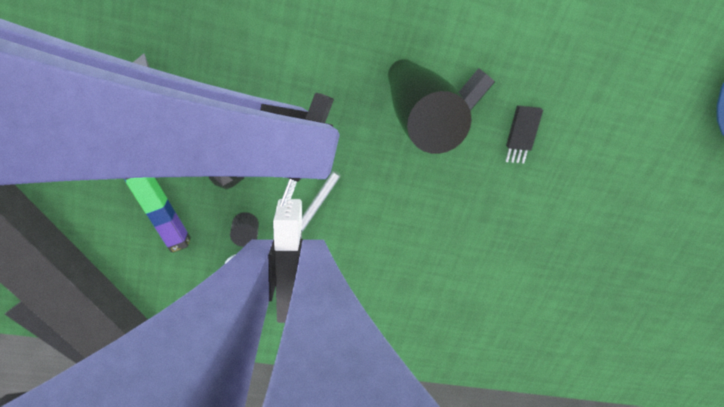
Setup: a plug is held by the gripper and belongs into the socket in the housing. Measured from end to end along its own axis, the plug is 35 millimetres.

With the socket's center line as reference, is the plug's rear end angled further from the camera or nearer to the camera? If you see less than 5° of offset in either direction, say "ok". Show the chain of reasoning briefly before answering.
If it were straight, the plug would be seen about 68° from end-on
It's seen about 76° from end-on
Its rear end leans 76 - 68 = 8° further from the camera, so its tip points nearer to the camera
So: Further
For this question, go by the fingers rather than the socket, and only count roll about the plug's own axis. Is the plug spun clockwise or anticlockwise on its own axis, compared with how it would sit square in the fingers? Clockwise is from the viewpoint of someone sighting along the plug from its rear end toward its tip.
Clockwise
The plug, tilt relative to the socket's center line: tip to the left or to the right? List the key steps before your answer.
Tip at (284, 202)
30 mm back along its center line: (319, 111)
If it were straight, that would be at (282, 106)
The difference has a component of 37.0 px to the right
At about 3.43 px/mm, that's 37.0 / 3.43 = 10.8 mm
Its rear end leans asin(10.8 / 30) = 21° that way, so its tip points to the left
So: Left
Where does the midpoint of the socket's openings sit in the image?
(288, 209)
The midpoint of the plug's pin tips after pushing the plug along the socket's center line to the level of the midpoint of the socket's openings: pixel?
(285, 211)
